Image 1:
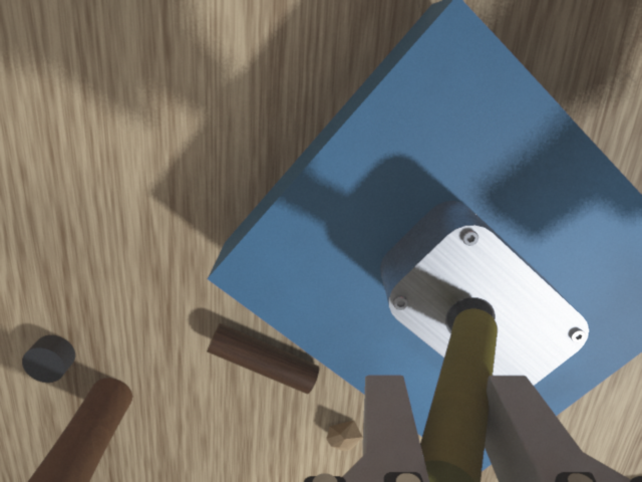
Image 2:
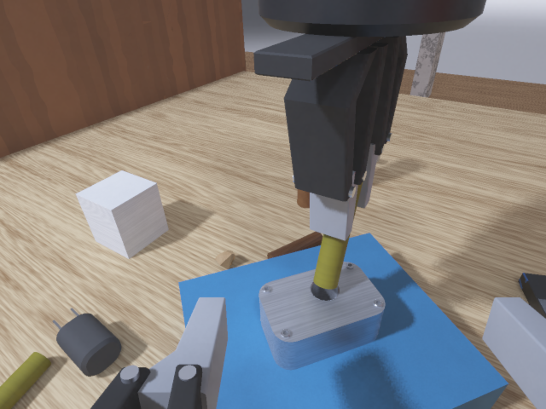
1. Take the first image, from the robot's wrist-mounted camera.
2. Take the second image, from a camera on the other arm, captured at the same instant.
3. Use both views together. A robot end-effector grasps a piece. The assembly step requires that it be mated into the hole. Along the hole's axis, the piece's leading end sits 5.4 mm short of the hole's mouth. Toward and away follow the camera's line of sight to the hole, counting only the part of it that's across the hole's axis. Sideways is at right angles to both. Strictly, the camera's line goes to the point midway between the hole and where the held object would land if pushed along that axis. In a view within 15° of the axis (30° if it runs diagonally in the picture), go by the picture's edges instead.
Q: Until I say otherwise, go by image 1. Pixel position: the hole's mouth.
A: (470, 319)
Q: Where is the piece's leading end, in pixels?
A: (475, 327)
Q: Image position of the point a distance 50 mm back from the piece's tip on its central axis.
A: (454, 433)
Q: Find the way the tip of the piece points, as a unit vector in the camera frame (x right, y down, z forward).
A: [0.37, -0.34, 0.86]
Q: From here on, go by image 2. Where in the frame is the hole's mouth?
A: (324, 289)
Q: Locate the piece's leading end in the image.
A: (325, 282)
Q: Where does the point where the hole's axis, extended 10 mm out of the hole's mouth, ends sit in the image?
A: (325, 276)
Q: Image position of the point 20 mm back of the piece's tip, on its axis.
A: (332, 250)
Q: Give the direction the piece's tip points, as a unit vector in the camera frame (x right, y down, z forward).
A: [-0.17, 0.95, 0.27]
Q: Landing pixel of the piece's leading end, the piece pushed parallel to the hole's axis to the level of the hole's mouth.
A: (324, 289)
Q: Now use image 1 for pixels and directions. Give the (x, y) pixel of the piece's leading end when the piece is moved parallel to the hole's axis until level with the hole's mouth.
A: (470, 319)
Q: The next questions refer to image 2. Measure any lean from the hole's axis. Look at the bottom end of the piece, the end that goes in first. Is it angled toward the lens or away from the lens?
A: toward
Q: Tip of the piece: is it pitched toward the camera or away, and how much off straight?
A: Toward, 21°
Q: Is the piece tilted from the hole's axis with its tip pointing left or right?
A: left
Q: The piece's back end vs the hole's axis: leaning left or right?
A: right
